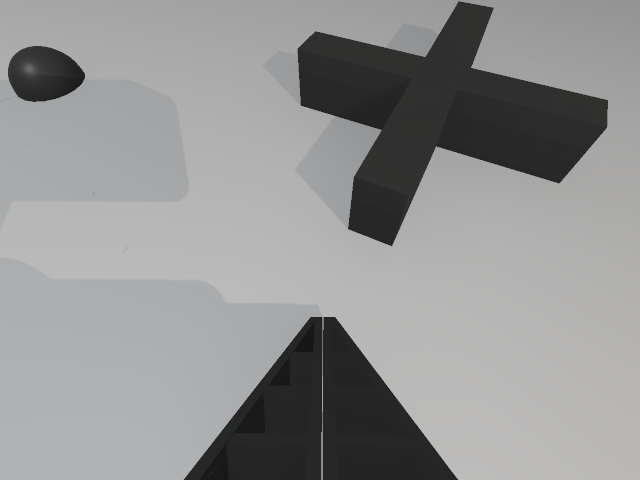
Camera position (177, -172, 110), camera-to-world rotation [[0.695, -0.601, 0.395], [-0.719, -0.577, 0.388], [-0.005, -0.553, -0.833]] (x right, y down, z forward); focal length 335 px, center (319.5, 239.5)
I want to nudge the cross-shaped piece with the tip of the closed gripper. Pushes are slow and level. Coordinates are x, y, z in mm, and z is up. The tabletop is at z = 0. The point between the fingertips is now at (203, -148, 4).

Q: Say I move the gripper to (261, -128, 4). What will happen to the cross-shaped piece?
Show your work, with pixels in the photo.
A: The push goes from (322, 330) to (386, 198).
In the photo, it goes mostly up.
The center of mass is at (430, 103). Projected to the push's height, it's at (425, 122).
The push's line passes through the center of mass.
Pushing up, through the center of mass, slides it with almost no turn.
Answer: It slides along with almost no turn.

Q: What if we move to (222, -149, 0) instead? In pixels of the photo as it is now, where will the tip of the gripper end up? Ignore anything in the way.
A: (363, 297)

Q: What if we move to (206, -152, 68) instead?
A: (360, 204)
